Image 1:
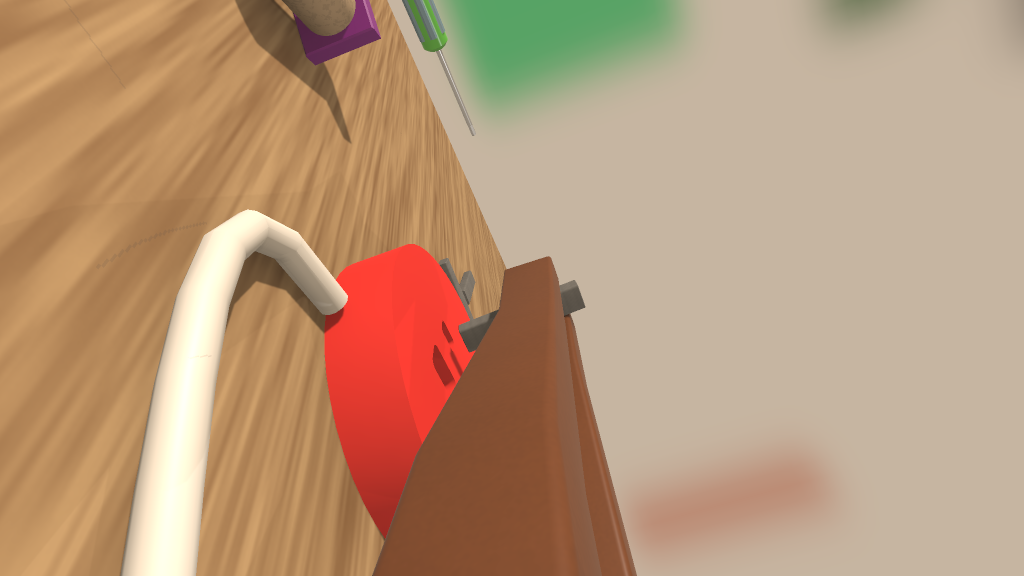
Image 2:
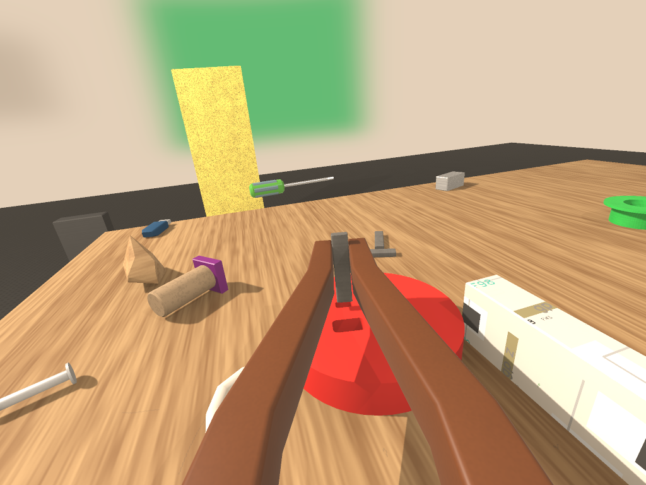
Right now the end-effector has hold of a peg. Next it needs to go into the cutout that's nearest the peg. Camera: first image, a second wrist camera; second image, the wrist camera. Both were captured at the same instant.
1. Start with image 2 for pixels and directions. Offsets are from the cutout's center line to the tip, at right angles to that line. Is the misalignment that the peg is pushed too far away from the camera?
No
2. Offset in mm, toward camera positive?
4 mm
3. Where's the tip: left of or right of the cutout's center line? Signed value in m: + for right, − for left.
0.001
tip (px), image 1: (463, 338)
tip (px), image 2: (344, 300)
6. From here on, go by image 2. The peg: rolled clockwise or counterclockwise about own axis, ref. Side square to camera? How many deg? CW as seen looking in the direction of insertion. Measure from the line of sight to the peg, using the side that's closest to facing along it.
Can't tell exactly from this view: somewhere between 18.0 degrees clockwise and 10.0 degrees counterclockwise. I'd look again from closer, or from another side.
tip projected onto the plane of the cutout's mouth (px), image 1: (447, 344)
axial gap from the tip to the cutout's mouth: 0.005 m
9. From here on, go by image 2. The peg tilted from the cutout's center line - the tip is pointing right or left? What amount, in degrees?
right, 0.7 degrees
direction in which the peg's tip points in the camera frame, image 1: [-0.93, 0.37, 0.04]
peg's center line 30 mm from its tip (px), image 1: (568, 297)
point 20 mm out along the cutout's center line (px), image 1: (517, 313)
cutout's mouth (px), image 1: (448, 336)
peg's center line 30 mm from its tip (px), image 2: (339, 240)
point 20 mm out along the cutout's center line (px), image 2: (341, 268)
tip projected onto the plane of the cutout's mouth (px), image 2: (345, 308)
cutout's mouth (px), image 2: (343, 304)
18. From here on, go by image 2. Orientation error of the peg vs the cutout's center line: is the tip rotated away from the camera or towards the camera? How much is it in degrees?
towards, 5.1 degrees
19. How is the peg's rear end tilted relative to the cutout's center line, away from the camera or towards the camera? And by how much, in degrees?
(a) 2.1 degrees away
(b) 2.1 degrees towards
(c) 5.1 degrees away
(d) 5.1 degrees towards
c
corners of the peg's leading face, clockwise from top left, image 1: (458, 324), (468, 346), (469, 353), (458, 331)
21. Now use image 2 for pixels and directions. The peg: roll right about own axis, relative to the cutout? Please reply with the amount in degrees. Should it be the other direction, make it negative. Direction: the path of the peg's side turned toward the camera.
-4.9
